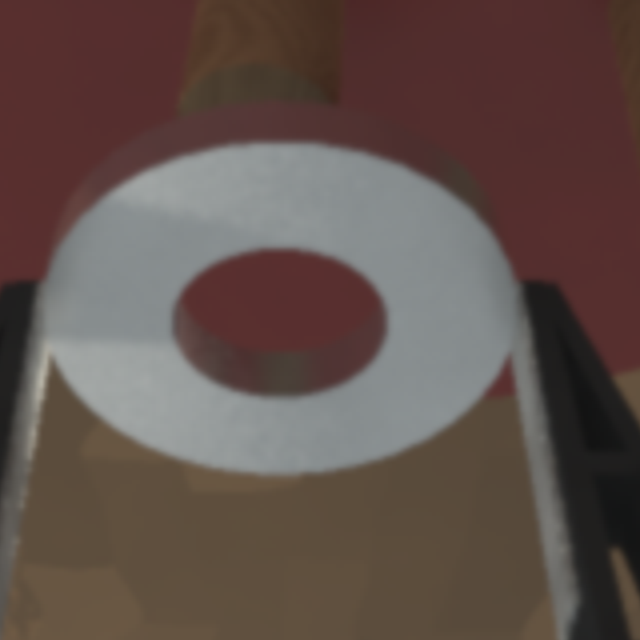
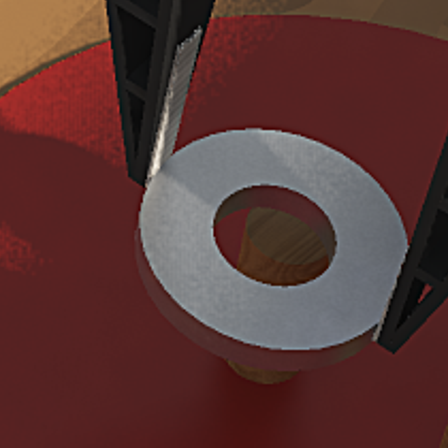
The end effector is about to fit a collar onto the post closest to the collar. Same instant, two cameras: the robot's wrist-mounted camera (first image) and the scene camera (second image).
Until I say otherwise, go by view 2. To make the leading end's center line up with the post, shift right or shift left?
right

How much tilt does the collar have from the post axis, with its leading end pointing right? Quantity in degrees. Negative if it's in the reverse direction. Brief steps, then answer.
Leading end at (267, 257)
10 mm back along its center line: (277, 226)
If it were straight, that would be at (274, 225)
The difference has a component of 2.7 px right
At about 5.12 px/mm, that's 2.7 / 5.12 = 0.5 mm
Its back end leans asin(0.5 / 10) = 3° that way, so its leading end points left
Answer: -3

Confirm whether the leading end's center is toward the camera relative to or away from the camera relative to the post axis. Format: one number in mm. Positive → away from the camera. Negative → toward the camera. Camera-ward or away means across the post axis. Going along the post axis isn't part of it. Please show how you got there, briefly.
View 2: leading end at (267, 257), post at (291, 228)
View 1: leading end at (280, 281), post at (257, 130)
Let g be the gap along the axis, d the offset away from view 2's camera, and s the offset to the right in view 2
s ≈ -3.3 mm
In view 2 it looks -6.6 mm out along the axis: 0.65 g + 0.76 d = -6.6
In view 1 it looks 17.4 mm out along the axis: 0.62 g - 0.69 d - 0.38 s = 17.4
Solving: g = 8.4 mm, d = -15.9 mm
Answer: -15.9

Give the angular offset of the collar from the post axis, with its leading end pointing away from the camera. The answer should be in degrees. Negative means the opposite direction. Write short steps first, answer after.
If it were straight, the collar would be seen about 40° from end-on
It's seen about 38° from end-on
Its back end leans 40 - 38 = 2° toward the camera, so its leading end points away from the camera
Answer: 2
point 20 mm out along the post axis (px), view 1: (243, 248)
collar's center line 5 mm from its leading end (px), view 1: (280, 311)
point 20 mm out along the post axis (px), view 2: (305, 165)
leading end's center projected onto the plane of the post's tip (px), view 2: (262, 283)
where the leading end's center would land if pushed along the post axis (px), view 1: (283, 233)
